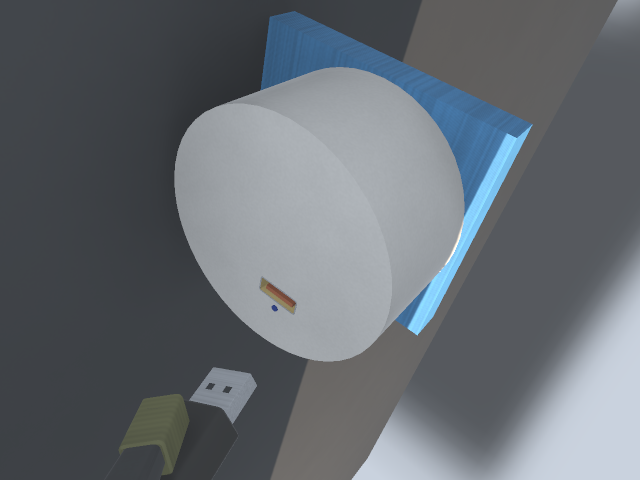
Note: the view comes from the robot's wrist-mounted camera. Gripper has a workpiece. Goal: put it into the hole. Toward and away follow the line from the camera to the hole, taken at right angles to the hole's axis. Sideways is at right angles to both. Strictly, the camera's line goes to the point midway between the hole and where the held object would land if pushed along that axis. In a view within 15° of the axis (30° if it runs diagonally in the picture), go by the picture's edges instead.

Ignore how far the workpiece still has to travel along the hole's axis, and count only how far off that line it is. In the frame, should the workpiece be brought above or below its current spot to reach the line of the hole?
Above
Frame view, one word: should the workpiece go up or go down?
up
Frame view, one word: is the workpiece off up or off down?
down
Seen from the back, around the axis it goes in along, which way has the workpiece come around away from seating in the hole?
Counterclockwise
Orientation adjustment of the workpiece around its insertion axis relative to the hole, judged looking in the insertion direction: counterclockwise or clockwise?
clockwise
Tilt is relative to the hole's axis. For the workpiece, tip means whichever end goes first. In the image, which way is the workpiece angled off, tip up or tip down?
Tip up
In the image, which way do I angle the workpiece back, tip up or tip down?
Tip down
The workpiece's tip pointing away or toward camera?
away
